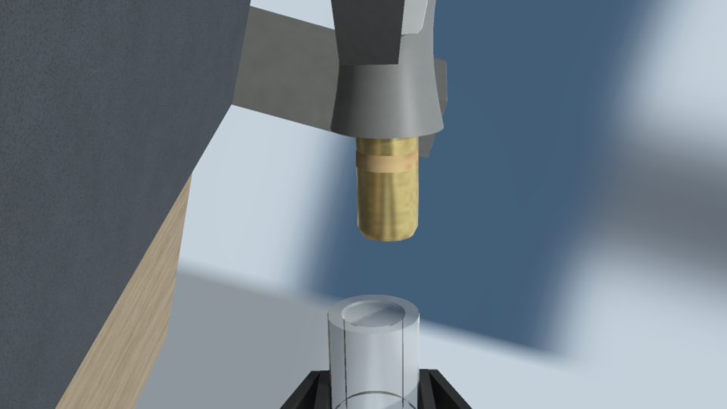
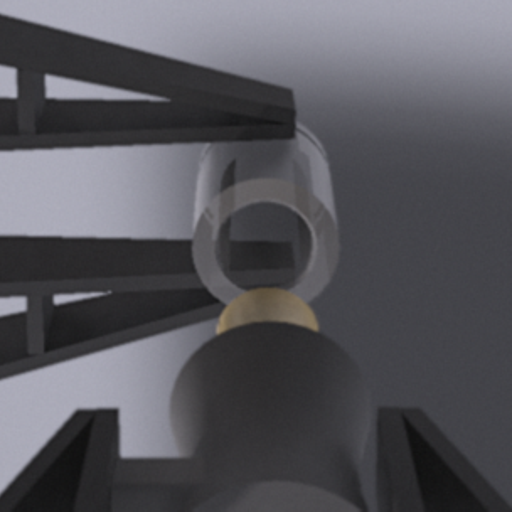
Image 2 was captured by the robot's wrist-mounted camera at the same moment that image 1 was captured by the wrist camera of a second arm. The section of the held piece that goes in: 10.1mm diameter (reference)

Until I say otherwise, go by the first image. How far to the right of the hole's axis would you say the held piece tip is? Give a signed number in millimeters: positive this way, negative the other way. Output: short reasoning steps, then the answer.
Leading end at (387, 232), hole at (373, 312)
Gap along the axis ≈ 14.5 mm
Pushed straight in, it lands at (388, 312)
Its miss has a component of 15.4 px to the right
Scale that way ≈ 5.81 px/mm
Offset = 15.4 / 5.81 = 2.7 mm
Answer: 2.7

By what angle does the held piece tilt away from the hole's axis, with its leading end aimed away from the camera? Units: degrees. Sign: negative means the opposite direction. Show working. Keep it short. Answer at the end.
Leading end at (387, 232)
20 mm back along its center line: (386, 113)
If it were straight, that would be at (386, 113)
The difference has a component of 0.0 px nearer to the camera
At about 1.08 px/mm, that's 0.0 / 1.08 = 0.0 mm
Its back end leans asin(0.0 / 20) = 0° that way
Answer: 0
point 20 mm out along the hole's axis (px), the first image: (371, 201)
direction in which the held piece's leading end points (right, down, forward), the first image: [0.02, 0.96, 0.29]
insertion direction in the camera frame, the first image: [0.02, 0.96, 0.29]
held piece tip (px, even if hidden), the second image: (267, 327)
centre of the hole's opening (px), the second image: (265, 247)
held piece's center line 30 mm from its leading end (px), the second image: (272, 483)
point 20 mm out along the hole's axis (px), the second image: (268, 327)
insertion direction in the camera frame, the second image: [0.00, -0.27, 0.96]
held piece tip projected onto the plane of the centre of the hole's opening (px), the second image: (265, 270)
